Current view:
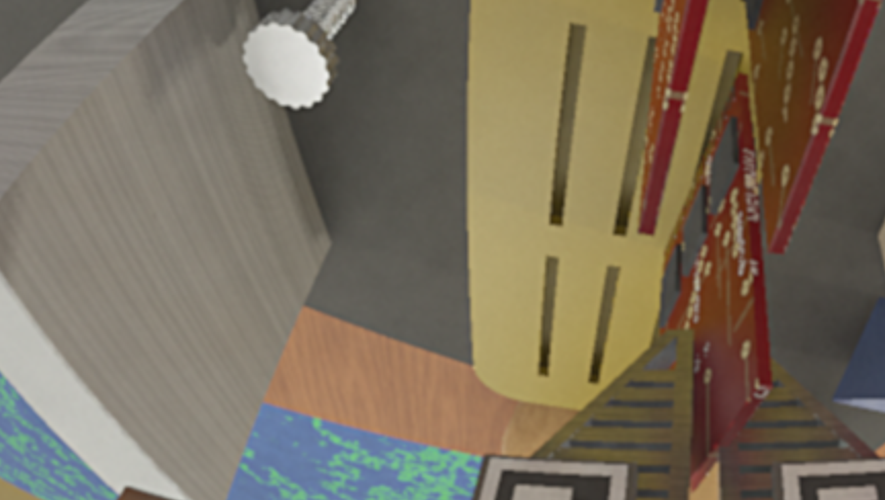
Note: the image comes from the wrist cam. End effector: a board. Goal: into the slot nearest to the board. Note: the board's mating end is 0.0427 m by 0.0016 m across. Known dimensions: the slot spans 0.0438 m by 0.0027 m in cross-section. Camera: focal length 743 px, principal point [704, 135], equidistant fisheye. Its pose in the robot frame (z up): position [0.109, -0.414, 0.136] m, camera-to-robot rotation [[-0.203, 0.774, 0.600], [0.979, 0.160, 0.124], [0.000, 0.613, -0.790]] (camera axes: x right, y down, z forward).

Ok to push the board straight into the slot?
No. Twist the board 6° counterclockwise, as seen from its tail end. Shift the board 0.8 mm right and 2.5 mm to the near side. Then push it straight in.
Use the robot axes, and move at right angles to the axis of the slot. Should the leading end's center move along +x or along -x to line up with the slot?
-x
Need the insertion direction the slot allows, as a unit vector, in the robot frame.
[0.00, 0.00, -1.00]
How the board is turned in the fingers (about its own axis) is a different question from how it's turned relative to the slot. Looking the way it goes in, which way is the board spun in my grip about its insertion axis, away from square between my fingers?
Clockwise
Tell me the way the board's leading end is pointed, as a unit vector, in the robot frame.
[0.00, 0.00, -1.00]
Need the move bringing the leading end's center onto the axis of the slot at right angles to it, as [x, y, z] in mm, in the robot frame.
[-2.6, 0.3, 0.0]
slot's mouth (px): [706, 158]
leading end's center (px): [701, 171]
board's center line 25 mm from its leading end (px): [701, 281]
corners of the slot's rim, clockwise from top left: [726, 49], [744, 52], [689, 246], [675, 244]
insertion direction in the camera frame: [0.00, -0.61, 0.79]
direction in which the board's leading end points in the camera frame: [0.00, -0.61, 0.79]
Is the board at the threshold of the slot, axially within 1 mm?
yes
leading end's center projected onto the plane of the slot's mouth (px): [701, 169]
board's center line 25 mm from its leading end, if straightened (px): [701, 281]
